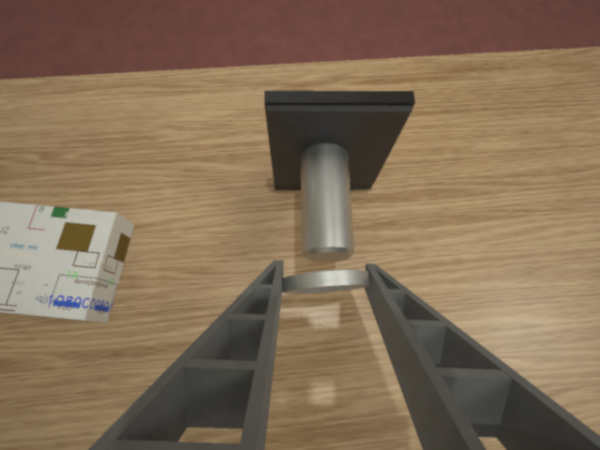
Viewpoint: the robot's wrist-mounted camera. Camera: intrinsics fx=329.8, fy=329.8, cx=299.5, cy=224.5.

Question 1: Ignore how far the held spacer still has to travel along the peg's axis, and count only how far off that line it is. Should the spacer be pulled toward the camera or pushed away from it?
pushed
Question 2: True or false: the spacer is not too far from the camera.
True
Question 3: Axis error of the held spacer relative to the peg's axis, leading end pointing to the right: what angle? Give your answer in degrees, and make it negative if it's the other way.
-3
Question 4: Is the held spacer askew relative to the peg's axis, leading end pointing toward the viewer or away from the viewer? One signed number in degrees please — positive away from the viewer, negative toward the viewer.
-4
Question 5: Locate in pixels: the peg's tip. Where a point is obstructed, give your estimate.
(328, 257)
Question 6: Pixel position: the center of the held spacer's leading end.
(324, 275)
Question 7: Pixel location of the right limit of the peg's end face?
(350, 256)
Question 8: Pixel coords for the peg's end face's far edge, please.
(328, 262)
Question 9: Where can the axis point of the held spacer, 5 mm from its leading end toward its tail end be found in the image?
(325, 287)
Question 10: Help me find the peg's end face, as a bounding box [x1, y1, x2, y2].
[306, 252, 350, 262]
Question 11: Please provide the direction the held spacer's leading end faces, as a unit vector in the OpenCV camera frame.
[-0.07, -0.96, 0.27]
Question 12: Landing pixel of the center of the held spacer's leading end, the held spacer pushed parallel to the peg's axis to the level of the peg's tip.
(323, 252)
